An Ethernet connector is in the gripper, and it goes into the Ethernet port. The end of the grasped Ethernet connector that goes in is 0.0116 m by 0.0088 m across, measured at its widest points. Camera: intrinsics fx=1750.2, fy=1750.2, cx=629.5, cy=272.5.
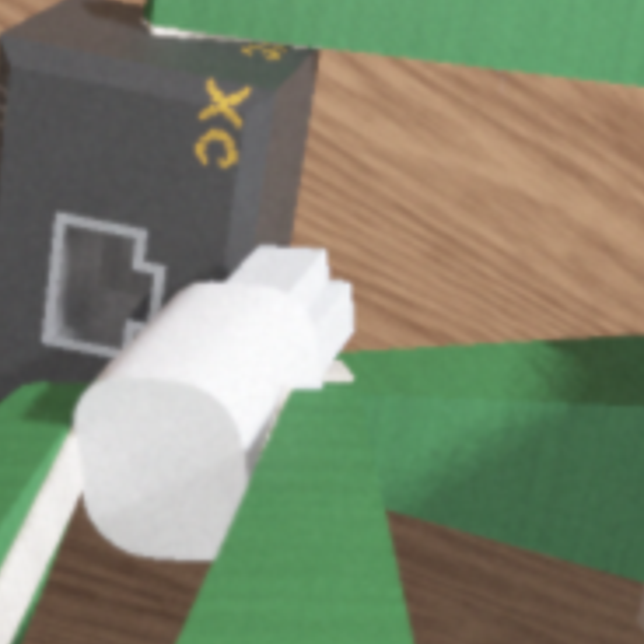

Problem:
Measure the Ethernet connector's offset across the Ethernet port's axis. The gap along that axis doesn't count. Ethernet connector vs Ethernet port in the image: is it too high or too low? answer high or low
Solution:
low

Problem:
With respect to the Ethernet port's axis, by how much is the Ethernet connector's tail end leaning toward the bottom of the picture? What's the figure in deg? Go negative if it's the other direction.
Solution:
+4

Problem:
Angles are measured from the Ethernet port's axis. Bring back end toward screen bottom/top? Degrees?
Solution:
Toward screen top, 4°

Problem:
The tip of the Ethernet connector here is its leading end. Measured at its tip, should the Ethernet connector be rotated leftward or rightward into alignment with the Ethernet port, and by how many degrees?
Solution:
Leftward, 7°

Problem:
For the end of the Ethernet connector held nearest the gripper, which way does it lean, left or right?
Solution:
left

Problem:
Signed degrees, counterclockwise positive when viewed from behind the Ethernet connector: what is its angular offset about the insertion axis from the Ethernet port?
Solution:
+12

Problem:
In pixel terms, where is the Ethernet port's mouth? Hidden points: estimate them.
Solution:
(94, 287)

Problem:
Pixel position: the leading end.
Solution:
(297, 302)

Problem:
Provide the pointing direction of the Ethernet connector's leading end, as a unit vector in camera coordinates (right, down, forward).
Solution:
[0.14, -0.38, 0.91]

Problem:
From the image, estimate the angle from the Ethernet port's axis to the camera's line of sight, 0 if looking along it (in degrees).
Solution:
26

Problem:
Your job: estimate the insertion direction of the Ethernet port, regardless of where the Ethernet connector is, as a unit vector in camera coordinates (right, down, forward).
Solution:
[0.01, -0.32, 0.95]

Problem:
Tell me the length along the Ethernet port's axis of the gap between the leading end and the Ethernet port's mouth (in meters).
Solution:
0.0011

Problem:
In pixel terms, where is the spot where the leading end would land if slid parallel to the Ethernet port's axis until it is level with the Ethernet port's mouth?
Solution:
(299, 298)

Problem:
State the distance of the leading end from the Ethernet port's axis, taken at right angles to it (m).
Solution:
0.0203
